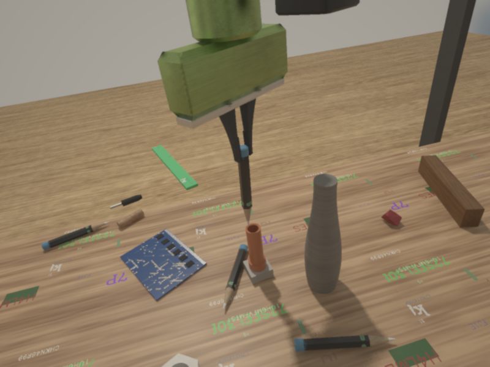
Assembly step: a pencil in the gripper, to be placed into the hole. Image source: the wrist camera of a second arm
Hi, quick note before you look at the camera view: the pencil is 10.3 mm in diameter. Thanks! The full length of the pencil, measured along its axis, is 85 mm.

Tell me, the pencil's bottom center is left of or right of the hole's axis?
left
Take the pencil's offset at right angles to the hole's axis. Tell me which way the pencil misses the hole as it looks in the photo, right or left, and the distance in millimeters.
Left, 4.1 millimeters
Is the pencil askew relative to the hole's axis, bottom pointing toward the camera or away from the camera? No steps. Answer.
toward
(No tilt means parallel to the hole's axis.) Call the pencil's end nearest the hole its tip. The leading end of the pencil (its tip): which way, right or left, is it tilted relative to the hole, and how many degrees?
Left, 3°
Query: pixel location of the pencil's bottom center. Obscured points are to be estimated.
x=248, y=224
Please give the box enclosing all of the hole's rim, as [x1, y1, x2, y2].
[247, 224, 258, 231]
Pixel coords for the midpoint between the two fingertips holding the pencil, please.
x=243, y=157
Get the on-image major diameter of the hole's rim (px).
11 px
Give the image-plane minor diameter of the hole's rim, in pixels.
7 px
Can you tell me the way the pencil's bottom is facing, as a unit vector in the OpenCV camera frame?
[0.07, 0.86, 0.51]
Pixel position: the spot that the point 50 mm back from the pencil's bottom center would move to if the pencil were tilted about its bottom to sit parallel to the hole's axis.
x=242, y=183
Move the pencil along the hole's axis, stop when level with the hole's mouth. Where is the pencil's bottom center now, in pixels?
x=248, y=228
